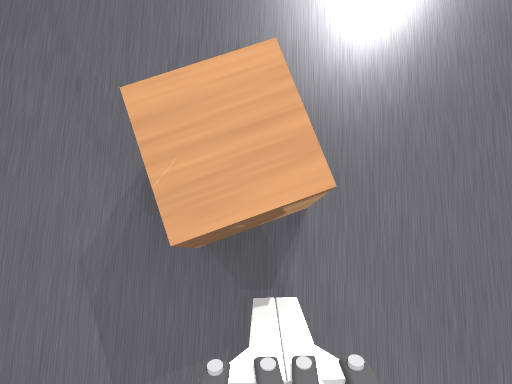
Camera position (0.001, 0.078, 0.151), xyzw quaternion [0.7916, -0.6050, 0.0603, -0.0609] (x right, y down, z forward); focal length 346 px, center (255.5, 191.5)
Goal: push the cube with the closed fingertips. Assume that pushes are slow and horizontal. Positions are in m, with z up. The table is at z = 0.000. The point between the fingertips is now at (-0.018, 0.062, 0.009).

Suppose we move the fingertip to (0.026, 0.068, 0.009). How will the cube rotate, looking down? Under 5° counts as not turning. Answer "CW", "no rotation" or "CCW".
CCW

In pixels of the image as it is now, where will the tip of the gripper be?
(285, 197)

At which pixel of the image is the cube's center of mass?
(230, 158)

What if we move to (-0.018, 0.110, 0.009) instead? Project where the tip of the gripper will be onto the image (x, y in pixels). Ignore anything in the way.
(155, 276)

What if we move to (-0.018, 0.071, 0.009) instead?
(250, 302)

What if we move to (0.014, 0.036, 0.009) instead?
(354, 247)
